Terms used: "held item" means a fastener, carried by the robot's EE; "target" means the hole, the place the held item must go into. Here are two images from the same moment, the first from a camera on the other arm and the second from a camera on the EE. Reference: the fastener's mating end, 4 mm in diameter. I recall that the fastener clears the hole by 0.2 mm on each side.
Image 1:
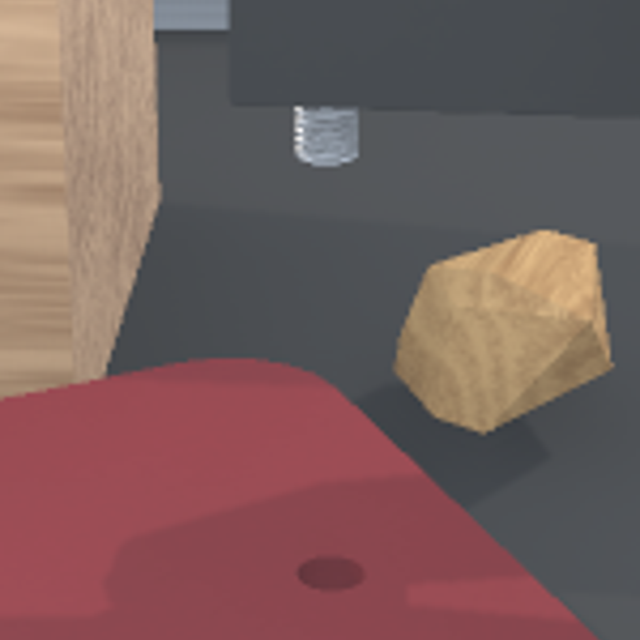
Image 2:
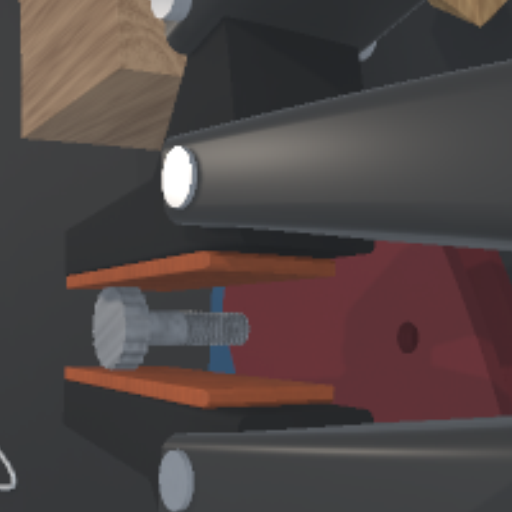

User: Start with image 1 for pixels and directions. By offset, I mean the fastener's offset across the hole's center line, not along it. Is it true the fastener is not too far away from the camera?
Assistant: No
